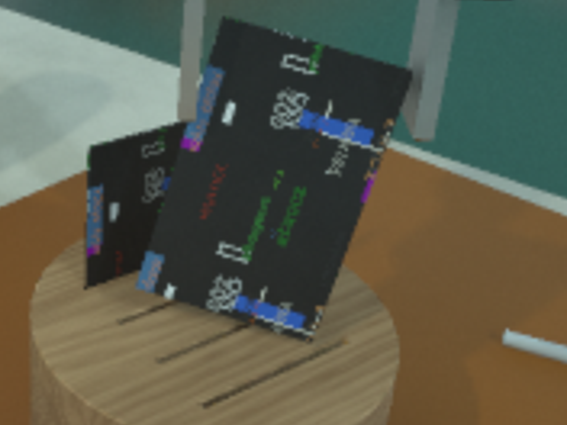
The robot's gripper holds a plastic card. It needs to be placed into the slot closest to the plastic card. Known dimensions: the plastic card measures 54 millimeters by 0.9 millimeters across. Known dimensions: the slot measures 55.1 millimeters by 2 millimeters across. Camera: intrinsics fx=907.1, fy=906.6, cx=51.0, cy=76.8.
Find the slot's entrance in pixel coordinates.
(231, 330)
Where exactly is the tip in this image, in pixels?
(222, 315)
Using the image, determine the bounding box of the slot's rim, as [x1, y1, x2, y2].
[157, 301, 299, 362]
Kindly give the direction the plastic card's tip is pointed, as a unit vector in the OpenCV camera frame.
[-0.26, 0.94, 0.24]
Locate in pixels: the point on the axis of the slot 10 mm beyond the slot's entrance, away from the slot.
(233, 303)
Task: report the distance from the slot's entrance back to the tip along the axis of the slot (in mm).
8.9 mm
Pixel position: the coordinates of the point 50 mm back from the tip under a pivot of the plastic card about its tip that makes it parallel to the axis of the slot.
(237, 167)
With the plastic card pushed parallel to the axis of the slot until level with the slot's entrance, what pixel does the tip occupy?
(220, 339)
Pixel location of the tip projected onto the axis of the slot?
(233, 306)
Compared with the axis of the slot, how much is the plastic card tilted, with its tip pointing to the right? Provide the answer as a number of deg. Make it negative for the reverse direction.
-12
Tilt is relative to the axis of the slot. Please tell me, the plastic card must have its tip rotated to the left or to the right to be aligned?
To the right.
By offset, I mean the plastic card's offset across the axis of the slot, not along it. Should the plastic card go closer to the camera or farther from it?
Farther
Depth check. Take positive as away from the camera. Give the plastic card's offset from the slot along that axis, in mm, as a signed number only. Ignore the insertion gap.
-4.9
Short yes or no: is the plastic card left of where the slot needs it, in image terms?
Yes
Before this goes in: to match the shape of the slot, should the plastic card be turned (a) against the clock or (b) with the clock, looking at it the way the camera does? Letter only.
a
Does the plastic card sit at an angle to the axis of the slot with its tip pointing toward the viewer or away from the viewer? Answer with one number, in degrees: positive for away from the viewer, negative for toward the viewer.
-12
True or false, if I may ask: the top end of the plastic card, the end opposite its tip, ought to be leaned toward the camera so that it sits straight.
True
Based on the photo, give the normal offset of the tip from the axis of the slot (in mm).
5.7 mm
